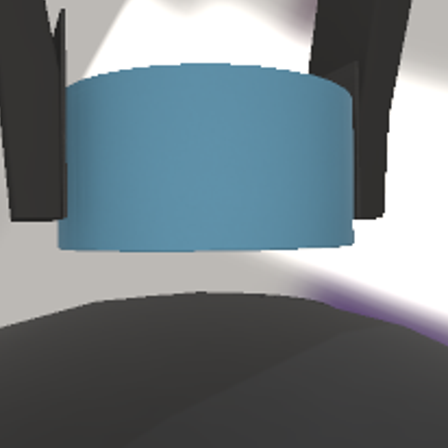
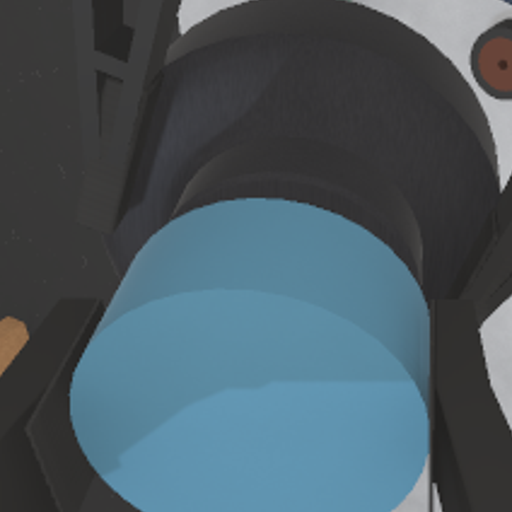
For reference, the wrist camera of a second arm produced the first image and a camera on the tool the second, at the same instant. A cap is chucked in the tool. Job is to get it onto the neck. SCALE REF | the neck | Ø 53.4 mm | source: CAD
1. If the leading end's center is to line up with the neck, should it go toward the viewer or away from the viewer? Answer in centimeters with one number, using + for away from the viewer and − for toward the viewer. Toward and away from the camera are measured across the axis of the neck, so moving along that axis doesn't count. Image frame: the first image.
0.00

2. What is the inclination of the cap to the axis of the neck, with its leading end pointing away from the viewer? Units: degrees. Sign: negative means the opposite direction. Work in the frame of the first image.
0
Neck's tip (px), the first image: (208, 308)
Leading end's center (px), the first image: (207, 245)
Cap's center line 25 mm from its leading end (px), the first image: (206, 123)
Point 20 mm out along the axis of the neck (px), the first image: (207, 210)
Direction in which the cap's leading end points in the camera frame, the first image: [0.01, 1.00, 0.00]
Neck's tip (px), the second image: (288, 294)
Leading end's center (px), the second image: (278, 333)
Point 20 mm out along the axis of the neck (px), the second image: (272, 357)
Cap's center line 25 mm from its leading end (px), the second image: (255, 425)
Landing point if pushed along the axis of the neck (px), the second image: (288, 294)
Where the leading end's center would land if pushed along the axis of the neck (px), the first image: (208, 308)
